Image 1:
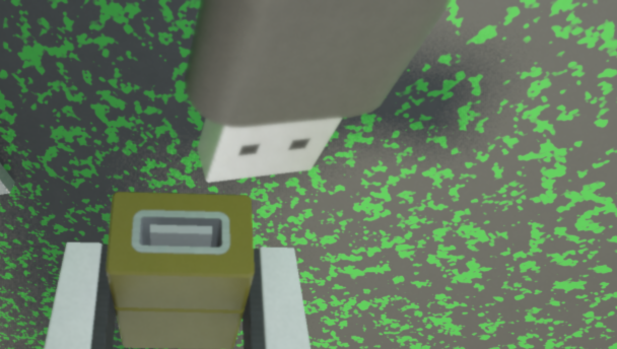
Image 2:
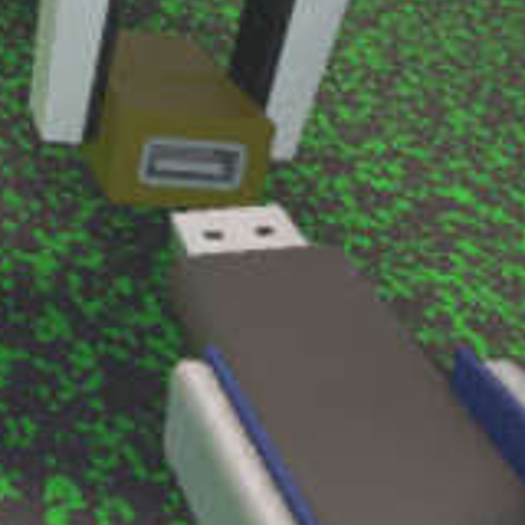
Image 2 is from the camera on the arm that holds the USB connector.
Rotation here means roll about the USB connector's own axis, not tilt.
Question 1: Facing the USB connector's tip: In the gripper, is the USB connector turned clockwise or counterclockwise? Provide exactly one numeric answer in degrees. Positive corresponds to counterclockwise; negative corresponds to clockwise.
-9
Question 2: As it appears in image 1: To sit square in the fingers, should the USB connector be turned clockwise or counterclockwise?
Clockwise
